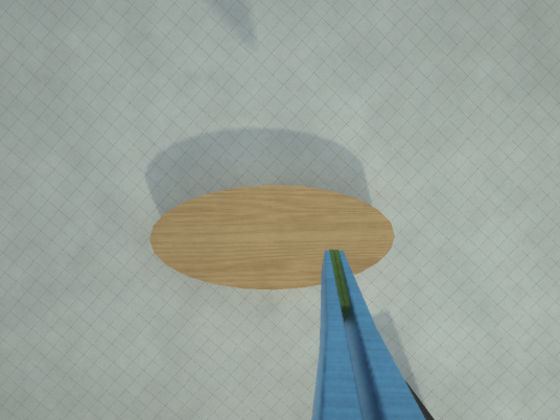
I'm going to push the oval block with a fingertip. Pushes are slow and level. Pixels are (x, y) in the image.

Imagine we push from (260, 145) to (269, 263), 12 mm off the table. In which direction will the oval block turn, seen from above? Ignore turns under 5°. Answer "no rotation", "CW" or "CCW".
CCW
